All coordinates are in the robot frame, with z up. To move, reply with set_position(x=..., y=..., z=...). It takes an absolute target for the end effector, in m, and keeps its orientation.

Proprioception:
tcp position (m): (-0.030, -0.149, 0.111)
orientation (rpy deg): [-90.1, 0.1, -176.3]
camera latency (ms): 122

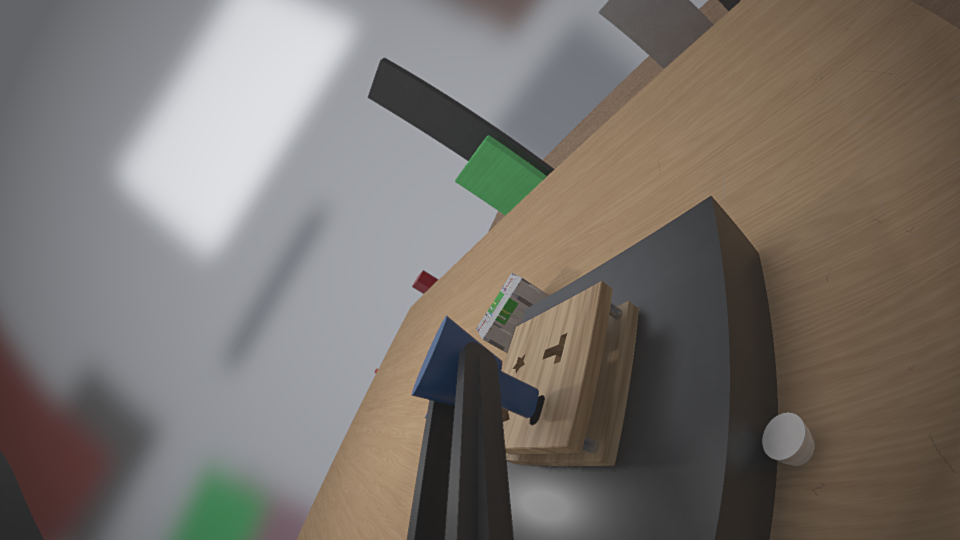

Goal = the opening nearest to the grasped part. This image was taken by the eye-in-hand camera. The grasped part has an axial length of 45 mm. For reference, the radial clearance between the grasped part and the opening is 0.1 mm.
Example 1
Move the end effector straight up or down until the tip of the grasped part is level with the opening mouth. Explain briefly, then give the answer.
Now at (-0.030, -0.149, 0.111)
Move by (0.000, 0.000, -0.005)
x: -0.030 + 0.000 = -0.030
y: -0.149 + 0.000 = -0.149
z: 0.111 - 0.005 = 0.106
=> set_position(x=-0.030, y=-0.149, z=0.106)
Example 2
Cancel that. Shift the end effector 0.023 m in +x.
set_position(x=-0.007, y=-0.149, z=0.111)
